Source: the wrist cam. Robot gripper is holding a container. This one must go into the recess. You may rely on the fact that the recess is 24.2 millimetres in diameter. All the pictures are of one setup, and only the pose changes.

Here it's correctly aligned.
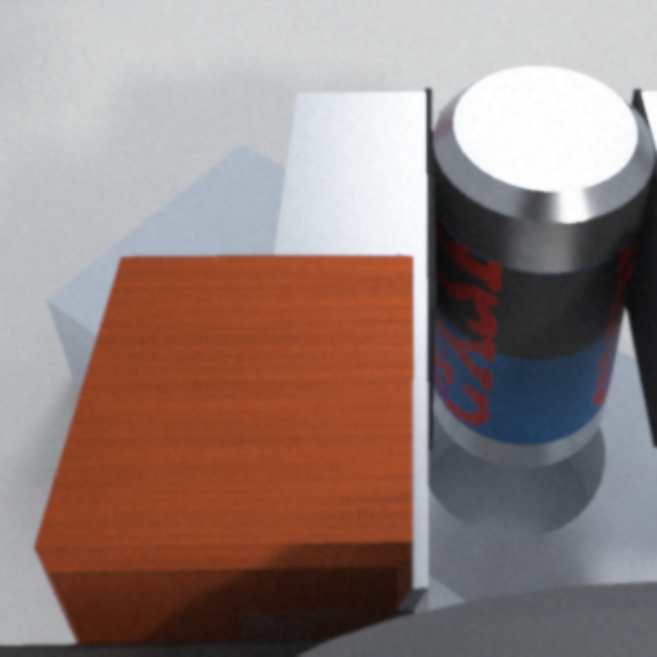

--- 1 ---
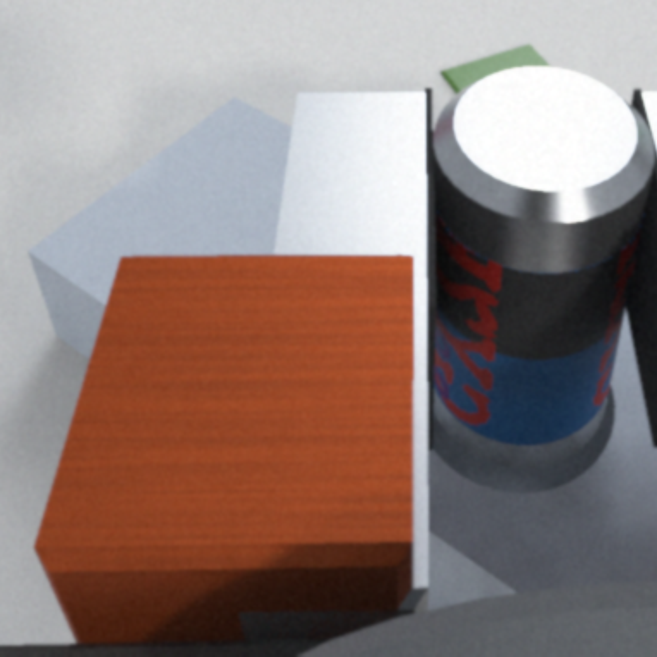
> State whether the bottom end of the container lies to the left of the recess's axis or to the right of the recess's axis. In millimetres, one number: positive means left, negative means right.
-0.1

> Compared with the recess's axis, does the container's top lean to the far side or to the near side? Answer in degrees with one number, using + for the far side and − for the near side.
0

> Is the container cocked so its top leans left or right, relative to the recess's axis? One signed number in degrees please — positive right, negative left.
0
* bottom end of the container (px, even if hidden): (516, 394)
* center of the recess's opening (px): (515, 397)

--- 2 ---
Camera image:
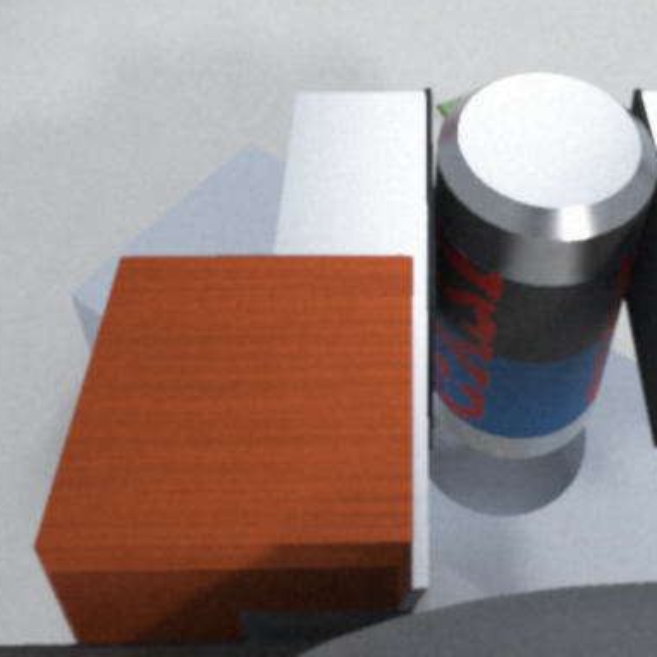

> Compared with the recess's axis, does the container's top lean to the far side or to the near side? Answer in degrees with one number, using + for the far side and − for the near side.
-1

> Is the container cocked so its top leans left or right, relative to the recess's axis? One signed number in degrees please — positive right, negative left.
2
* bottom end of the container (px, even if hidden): (508, 382)
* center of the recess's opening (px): (499, 430)

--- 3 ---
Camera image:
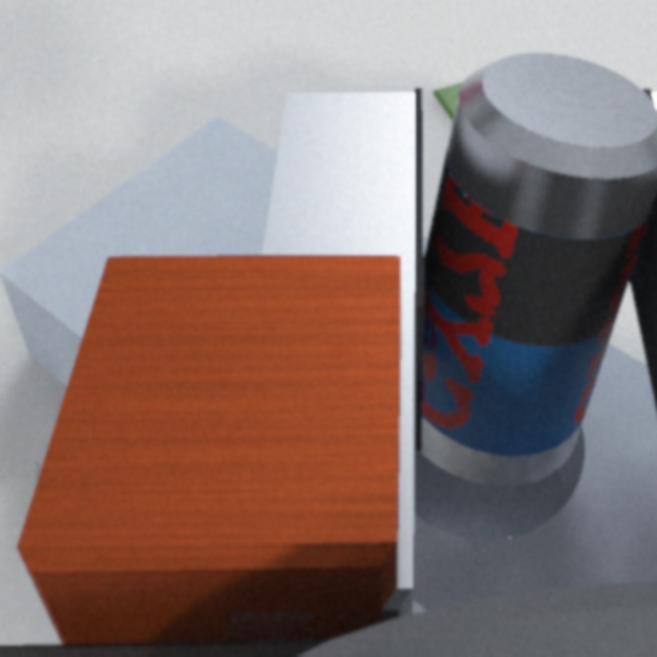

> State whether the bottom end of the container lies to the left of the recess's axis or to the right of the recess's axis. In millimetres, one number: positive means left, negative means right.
0.1

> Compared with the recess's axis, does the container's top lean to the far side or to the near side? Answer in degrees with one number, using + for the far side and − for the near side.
11

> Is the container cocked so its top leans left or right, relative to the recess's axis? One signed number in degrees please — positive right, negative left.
8
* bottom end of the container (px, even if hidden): (484, 419)
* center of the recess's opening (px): (483, 438)

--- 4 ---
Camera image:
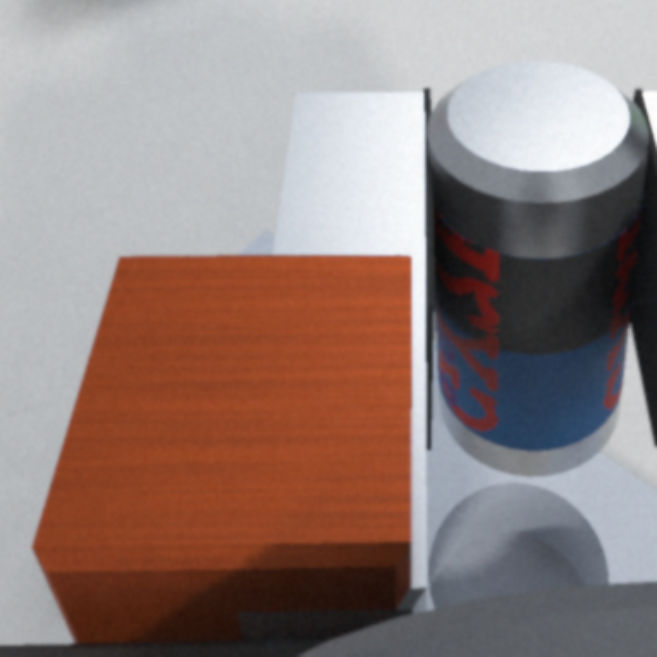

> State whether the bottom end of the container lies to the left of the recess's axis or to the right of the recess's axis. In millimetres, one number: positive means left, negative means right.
1.8

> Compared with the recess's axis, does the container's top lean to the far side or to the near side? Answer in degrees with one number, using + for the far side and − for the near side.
7

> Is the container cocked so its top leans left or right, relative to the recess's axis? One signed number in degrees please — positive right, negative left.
-4
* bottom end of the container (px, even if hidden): (528, 406)
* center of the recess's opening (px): (518, 571)

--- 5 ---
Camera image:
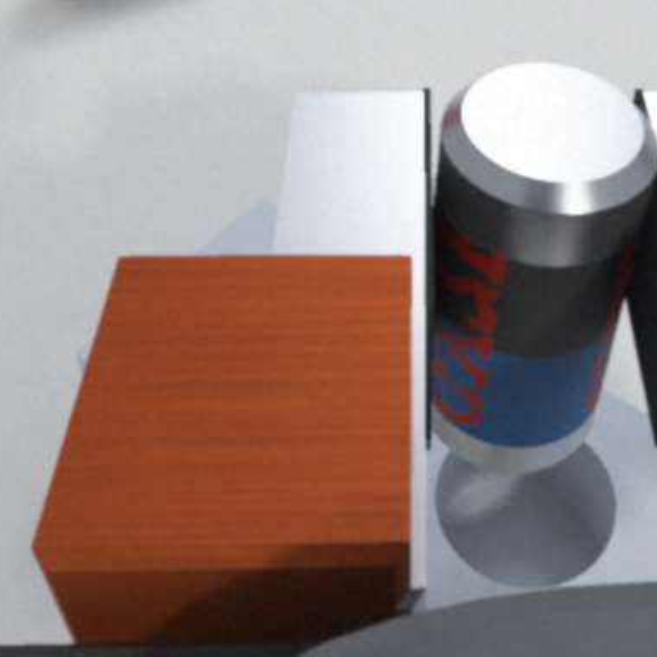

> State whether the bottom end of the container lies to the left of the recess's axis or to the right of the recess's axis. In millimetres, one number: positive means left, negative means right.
3.8

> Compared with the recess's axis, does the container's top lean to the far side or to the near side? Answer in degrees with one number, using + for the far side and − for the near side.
1

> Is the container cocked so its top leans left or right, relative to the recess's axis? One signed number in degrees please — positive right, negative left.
3
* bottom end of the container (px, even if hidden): (505, 399)
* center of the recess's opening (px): (525, 496)
